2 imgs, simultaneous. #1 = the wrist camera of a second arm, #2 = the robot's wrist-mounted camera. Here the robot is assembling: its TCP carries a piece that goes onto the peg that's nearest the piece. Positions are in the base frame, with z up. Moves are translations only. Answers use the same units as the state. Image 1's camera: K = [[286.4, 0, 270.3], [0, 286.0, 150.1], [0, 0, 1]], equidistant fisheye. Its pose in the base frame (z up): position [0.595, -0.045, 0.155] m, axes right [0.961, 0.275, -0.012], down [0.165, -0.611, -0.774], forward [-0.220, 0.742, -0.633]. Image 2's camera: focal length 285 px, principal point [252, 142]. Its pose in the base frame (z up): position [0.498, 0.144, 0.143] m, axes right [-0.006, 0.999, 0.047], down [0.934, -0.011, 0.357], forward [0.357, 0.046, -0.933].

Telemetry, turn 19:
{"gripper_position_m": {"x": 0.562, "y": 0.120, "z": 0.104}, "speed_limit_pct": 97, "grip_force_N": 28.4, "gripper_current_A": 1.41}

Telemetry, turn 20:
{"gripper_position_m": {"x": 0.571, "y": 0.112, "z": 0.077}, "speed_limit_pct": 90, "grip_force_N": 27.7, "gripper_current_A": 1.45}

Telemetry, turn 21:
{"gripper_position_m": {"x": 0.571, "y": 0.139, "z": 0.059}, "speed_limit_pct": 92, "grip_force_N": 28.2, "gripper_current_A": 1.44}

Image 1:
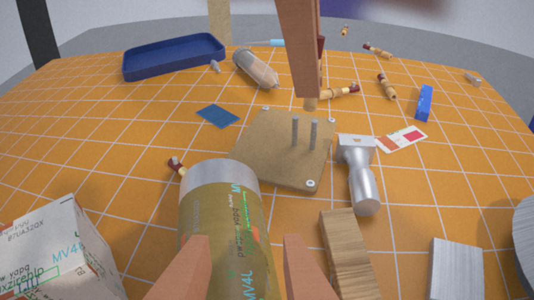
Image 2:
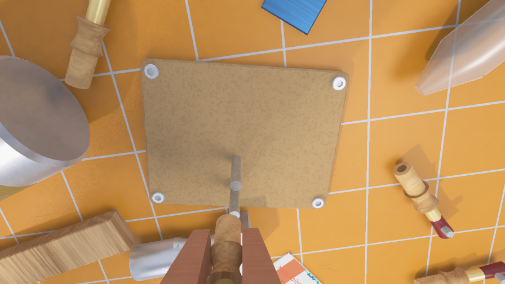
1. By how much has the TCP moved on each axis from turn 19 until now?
{"x": 0.009, "y": 0.019, "z": -0.045}

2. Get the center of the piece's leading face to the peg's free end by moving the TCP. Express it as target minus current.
{"x": 0.005, "y": 0.002, "z": -0.012}

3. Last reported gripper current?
1.44 A
